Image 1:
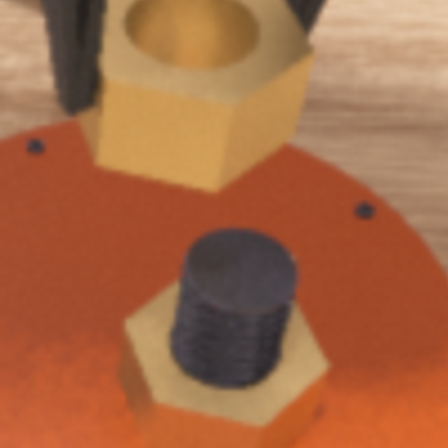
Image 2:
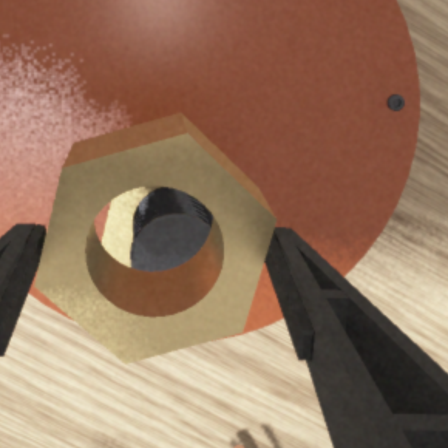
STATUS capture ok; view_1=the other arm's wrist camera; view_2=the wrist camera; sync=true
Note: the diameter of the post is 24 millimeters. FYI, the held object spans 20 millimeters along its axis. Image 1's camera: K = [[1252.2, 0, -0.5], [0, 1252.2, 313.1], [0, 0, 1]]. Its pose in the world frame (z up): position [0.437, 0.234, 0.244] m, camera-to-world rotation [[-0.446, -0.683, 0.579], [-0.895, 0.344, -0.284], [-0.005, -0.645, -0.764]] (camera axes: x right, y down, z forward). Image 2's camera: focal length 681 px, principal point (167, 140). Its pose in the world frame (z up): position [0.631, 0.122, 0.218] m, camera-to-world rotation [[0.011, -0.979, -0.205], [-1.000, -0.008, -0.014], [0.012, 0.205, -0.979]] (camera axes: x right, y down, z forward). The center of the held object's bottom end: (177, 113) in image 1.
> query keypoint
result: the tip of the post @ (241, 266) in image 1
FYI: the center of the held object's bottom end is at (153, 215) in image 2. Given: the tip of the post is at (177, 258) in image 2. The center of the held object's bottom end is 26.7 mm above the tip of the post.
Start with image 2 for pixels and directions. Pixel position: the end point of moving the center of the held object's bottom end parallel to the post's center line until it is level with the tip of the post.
(154, 181)
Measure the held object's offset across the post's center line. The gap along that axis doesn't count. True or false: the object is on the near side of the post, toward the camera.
True
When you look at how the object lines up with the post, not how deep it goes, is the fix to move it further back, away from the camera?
Yes
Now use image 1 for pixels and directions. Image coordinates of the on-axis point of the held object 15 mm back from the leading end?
(188, 50)
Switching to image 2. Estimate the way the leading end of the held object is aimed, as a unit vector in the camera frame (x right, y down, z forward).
[-0.03, -0.21, 0.98]
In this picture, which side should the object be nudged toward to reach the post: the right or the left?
It should be nudged toward the right.
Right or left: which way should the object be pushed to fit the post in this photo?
It should be pushed to the right.
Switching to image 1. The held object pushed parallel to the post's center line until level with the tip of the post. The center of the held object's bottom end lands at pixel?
(164, 212)
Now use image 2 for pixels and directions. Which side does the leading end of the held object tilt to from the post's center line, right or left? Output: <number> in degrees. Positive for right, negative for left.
-1
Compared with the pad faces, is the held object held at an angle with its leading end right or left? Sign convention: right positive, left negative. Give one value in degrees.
-1
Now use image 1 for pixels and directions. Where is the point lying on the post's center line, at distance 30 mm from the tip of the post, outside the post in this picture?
(265, 155)
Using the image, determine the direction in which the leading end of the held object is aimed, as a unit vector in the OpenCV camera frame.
[-0.02, 0.65, 0.76]
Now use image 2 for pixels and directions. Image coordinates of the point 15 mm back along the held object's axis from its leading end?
(154, 242)
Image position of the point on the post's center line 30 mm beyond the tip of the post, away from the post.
(180, 313)
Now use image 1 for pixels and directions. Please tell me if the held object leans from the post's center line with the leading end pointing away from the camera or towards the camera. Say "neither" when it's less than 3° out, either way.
neither
